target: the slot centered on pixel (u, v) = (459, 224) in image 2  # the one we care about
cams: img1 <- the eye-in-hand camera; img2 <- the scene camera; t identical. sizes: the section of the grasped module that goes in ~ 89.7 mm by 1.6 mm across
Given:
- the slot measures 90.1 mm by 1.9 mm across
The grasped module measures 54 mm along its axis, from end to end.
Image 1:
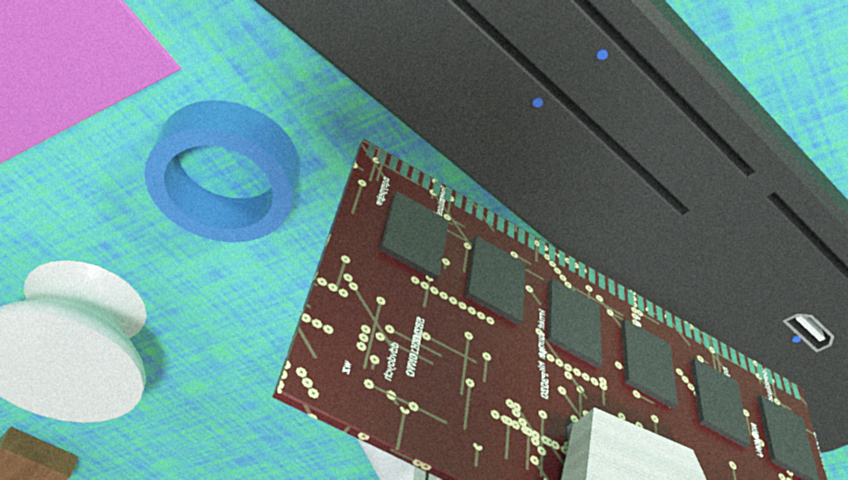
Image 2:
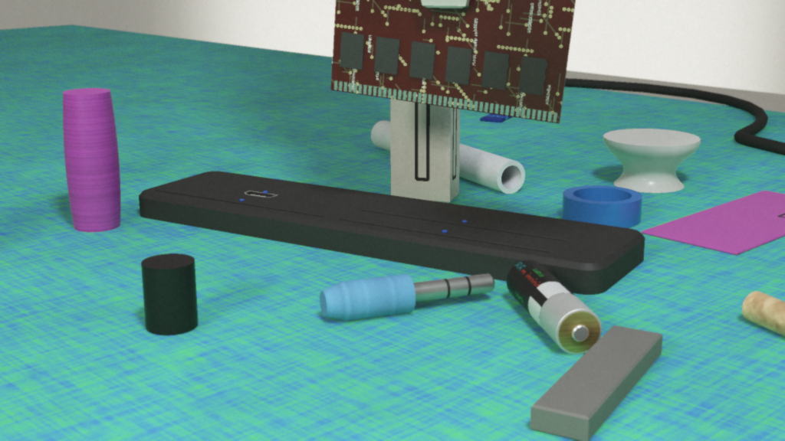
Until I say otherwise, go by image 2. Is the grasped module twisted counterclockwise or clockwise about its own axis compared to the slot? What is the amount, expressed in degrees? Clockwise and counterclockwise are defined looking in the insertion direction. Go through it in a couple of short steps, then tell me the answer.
Across its leading end, its midline runs from (336, 90) to (553, 122)
Matched to the slot, that would run from (348, 85) to (545, 128)
So it's rolled about 14° counterclockwise
=> 14° counterclockwise
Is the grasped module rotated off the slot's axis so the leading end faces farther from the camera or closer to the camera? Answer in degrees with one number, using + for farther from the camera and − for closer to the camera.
5
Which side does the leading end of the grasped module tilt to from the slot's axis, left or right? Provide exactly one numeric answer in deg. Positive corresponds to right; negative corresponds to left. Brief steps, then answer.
Leading end at (442, 106)
30 mm back along its center line: (449, 27)
If it were straight, that would be at (442, 26)
The difference has a component of 6.7 px right
At about 2.69 px/mm, that's 6.7 / 2.69 = 2.5 mm
Its tail end leans asin(2.5 / 30) = 5° that way, so its leading end points left
=> -5
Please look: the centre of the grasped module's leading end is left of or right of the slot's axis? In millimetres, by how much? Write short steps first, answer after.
Leading end at (442, 106), slot at (459, 224)
Gap along the axis ≈ 45.8 mm
Pushed straight in, it lands at (441, 221)
Its miss has a component of 18.4 px left
Scale that way ≈ 2.57 px/mm
Offset = 18.4 / 2.57 = 7.2 mm
=> 7.2 mm left
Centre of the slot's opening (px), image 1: (553, 90)
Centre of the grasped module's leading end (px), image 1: (594, 273)
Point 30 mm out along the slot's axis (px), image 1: (558, 187)
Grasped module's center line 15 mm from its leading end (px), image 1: (596, 334)
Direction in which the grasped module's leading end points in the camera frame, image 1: [0.12, -0.60, 0.79]
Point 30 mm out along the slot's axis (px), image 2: (460, 148)
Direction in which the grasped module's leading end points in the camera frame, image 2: [-0.07, 0.93, 0.35]
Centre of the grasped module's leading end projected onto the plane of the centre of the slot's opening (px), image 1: (580, 112)
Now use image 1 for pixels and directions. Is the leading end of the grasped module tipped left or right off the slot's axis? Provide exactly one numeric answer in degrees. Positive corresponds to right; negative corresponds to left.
2
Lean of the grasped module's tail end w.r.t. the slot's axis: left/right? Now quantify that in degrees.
2° left
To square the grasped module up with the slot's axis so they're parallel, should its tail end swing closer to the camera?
No
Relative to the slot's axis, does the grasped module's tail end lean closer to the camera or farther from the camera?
Closer
